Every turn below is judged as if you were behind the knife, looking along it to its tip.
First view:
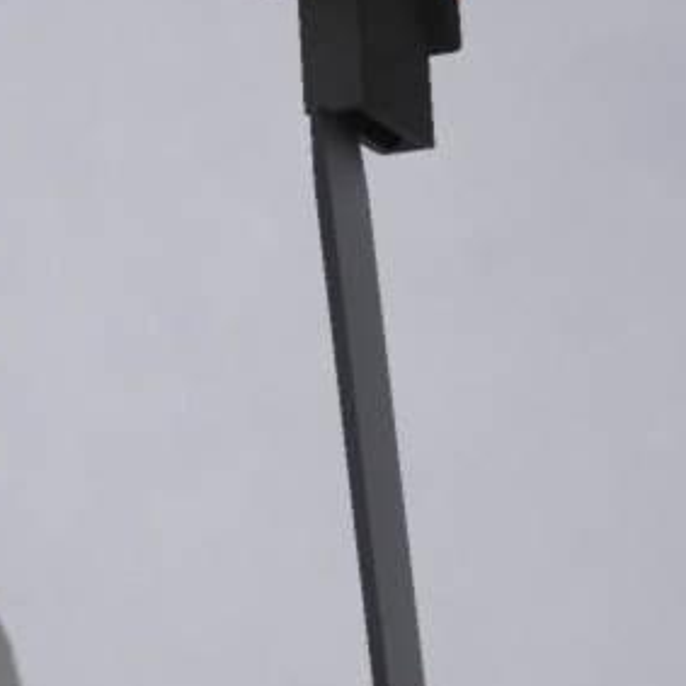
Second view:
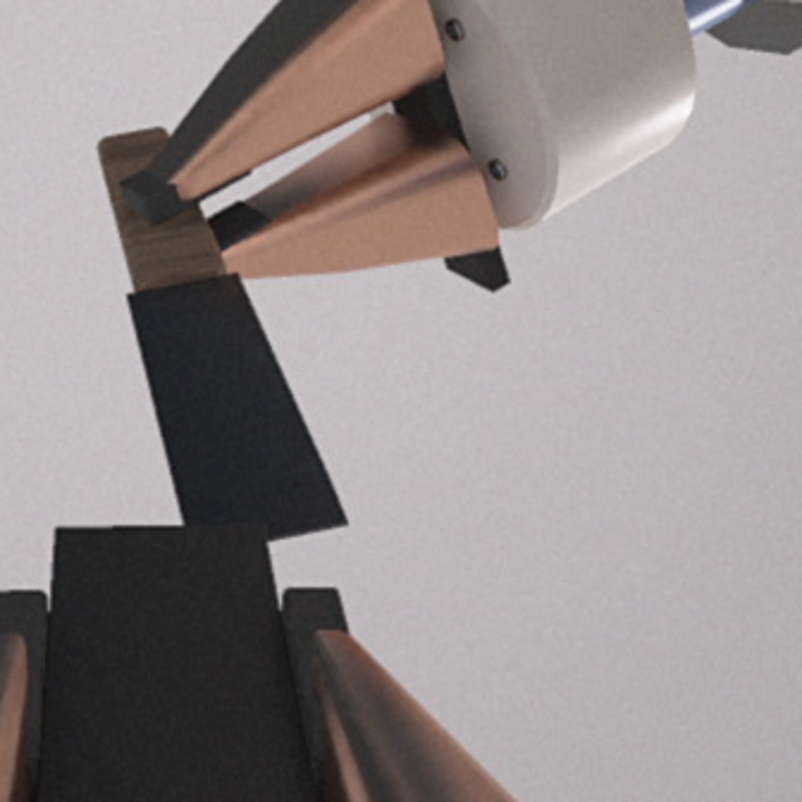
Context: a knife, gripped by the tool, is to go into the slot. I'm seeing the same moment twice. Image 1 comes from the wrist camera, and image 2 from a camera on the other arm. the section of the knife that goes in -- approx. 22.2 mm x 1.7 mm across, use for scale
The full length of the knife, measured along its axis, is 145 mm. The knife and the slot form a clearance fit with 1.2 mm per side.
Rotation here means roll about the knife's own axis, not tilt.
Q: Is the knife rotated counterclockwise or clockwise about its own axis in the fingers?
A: counterclockwise
